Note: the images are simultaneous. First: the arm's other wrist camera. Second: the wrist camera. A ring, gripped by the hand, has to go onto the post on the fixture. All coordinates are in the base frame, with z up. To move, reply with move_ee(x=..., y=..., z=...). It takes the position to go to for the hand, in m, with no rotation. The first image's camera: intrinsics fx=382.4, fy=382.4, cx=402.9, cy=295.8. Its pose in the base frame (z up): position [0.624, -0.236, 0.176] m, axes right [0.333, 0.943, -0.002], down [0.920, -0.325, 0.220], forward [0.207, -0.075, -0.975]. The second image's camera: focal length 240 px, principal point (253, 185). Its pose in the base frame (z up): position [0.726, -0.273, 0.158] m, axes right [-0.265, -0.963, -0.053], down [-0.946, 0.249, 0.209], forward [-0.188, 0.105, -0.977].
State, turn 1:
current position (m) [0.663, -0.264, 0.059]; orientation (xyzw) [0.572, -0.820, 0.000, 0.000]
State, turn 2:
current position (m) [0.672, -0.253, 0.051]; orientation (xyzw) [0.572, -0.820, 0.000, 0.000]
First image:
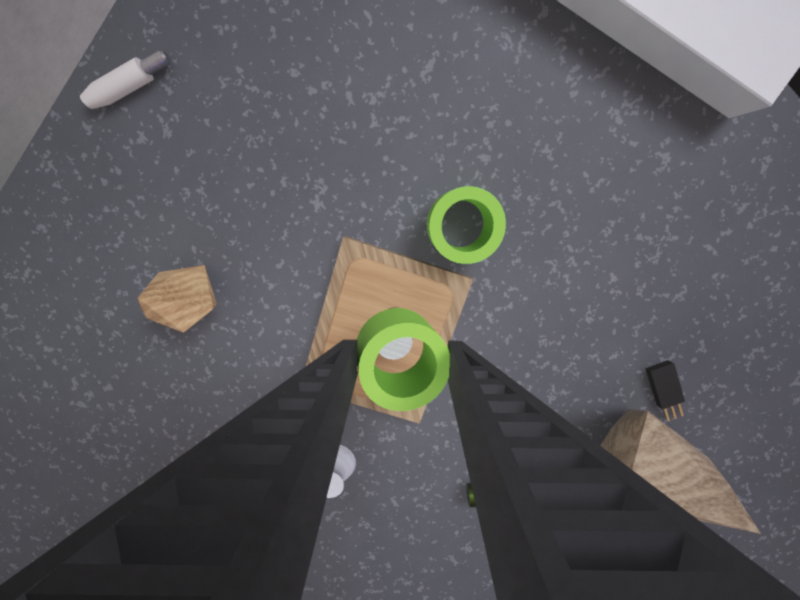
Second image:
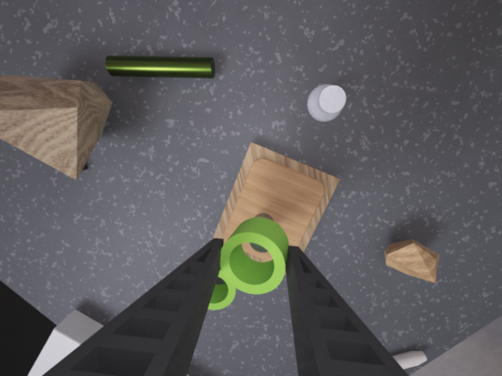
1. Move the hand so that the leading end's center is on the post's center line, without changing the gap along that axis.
move_ee(x=0.671, y=-0.254, z=0.051)
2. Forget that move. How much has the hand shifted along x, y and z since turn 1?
[0.009, 0.011, -0.008]
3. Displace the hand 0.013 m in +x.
move_ee(x=0.685, y=-0.253, z=0.051)
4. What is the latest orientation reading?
[0.572, -0.820, 0.000, 0.000]
